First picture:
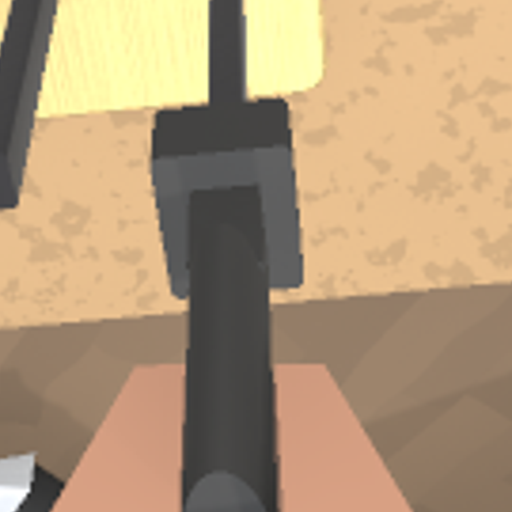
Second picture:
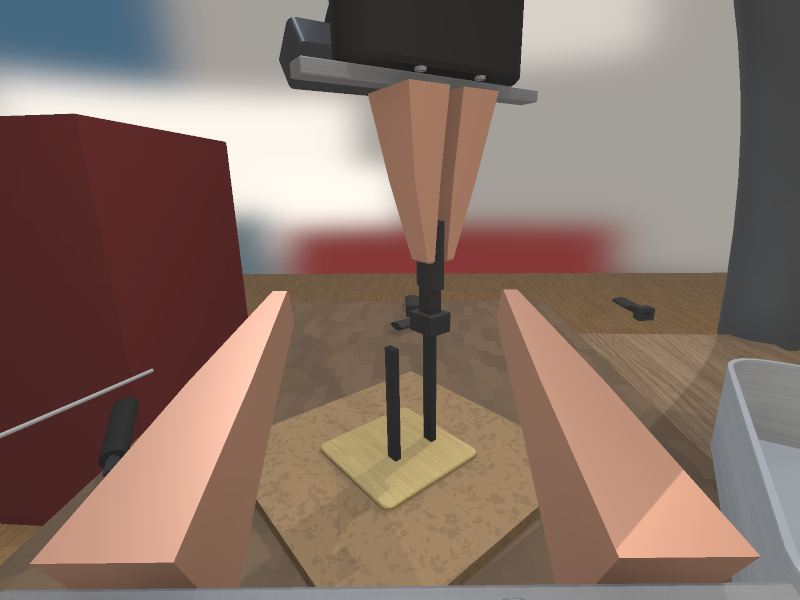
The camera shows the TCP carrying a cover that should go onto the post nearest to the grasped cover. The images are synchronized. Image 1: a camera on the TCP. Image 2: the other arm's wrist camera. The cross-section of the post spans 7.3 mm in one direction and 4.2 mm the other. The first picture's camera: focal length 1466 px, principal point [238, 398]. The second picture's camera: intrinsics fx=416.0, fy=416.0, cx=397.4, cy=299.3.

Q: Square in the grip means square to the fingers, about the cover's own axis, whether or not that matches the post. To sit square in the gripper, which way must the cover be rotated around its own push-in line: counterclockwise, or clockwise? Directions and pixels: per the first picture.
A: It must be rotated clockwise, by 6 degrees.

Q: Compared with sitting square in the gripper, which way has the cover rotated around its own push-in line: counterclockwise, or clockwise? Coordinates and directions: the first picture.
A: It has rotated counterclockwise, by 6 degrees.

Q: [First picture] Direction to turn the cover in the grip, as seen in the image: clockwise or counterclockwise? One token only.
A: clockwise
